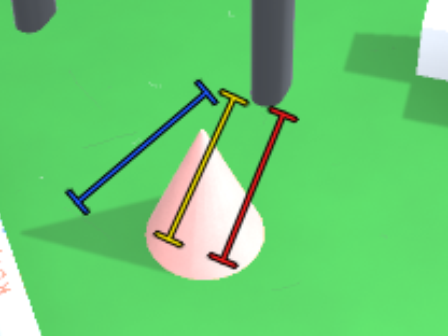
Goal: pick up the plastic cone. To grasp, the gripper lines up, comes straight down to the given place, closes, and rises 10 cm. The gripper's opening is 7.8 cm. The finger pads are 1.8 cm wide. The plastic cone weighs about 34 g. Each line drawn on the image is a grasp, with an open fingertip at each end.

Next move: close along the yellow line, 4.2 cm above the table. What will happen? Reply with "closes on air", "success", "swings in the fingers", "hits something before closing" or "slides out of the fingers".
success
